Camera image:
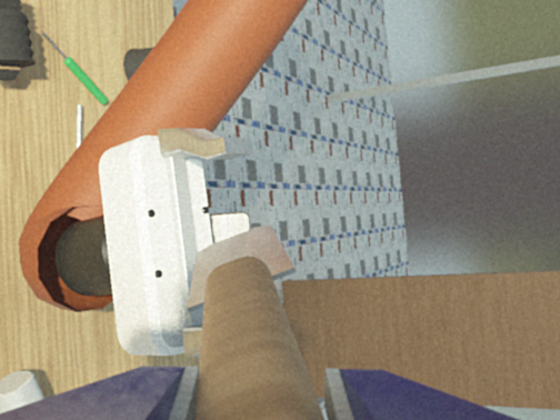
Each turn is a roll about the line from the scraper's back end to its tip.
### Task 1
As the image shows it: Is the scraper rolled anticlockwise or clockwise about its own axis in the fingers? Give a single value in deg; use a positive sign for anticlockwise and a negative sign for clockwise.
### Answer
21
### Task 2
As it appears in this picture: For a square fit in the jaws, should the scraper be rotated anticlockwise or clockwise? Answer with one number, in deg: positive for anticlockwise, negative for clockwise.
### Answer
-21
